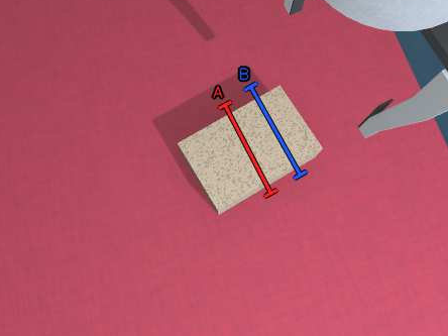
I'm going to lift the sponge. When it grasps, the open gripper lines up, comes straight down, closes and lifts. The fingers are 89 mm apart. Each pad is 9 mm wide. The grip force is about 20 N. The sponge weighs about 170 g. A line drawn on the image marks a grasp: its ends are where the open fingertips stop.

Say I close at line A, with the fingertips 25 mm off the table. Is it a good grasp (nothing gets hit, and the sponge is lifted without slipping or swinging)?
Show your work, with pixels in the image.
Open fingertips: (224, 105) and (270, 193)
Way in: clear.
The fingers overlap it by 4 mm from their tips.
Width at the pads: 68 mm
Once gripped, the pads press on it about 5° from head-on.
Weight: about 170 g
Center of mass: (248, 150), 2 mm horizontally from the middle of where it's gripped
The pads can hold that.
Answer: Yes.
